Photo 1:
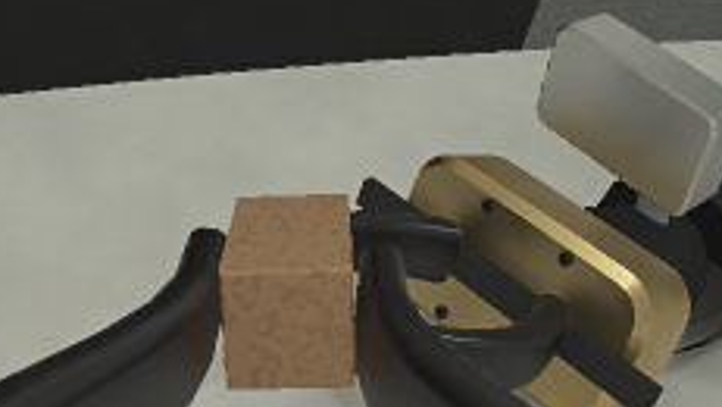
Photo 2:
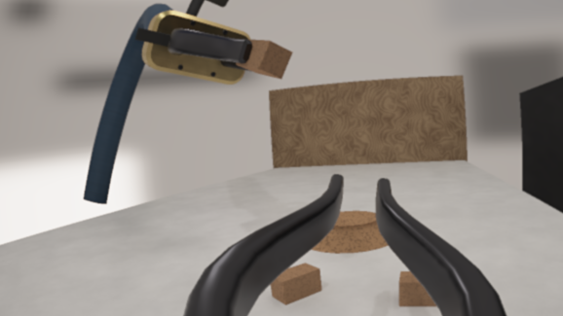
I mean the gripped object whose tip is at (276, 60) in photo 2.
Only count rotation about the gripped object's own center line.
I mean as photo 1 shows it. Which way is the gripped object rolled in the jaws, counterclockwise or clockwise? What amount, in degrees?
Counterclockwise, 7 degrees
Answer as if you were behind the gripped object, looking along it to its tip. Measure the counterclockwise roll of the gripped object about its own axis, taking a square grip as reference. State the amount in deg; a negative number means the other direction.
7
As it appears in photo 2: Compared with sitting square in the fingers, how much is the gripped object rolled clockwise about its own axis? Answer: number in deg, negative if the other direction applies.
7
